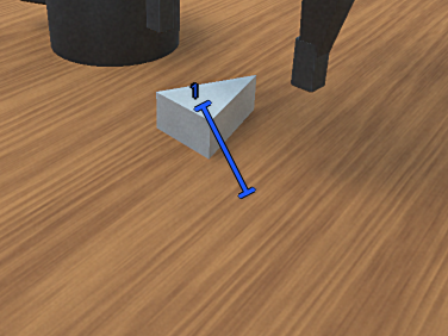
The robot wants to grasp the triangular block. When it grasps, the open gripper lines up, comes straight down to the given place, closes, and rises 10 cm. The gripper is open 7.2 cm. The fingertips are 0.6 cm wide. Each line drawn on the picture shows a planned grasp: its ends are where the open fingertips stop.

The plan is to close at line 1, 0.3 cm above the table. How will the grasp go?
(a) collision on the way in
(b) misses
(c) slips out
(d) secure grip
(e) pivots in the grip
d
